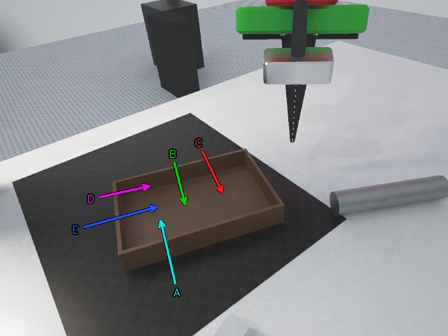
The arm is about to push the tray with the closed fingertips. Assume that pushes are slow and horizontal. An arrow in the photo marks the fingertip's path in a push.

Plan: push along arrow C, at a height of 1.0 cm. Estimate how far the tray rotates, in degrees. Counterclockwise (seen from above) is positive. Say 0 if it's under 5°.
-24
